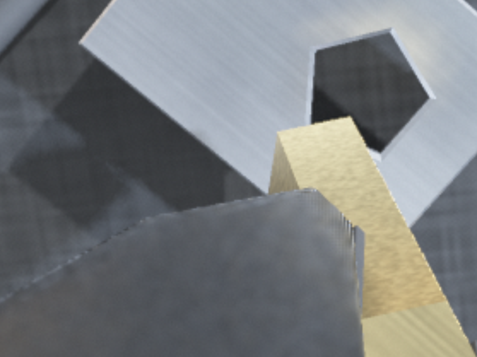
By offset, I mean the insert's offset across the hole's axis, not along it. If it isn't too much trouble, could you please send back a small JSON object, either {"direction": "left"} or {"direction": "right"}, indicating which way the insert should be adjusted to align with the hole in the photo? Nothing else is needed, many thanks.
{"direction": "right"}
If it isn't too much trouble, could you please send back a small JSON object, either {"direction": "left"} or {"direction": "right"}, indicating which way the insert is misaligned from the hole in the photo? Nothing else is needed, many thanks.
{"direction": "left"}
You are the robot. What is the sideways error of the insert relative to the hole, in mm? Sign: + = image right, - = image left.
-5 mm
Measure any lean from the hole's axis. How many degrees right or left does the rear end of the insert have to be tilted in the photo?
11° left.
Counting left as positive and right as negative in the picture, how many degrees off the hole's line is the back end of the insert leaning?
-11°
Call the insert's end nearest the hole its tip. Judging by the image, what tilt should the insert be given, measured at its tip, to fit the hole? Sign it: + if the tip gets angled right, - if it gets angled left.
11°
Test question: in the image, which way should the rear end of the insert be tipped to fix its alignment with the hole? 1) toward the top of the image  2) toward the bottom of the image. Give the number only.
1
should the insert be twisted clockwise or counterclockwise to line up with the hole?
counterclockwise
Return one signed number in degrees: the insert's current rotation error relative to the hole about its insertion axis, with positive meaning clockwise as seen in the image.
4
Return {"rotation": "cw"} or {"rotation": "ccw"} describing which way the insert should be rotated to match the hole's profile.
{"rotation": "ccw"}
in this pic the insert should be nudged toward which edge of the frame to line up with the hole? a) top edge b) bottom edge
a
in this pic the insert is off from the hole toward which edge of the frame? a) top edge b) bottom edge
b
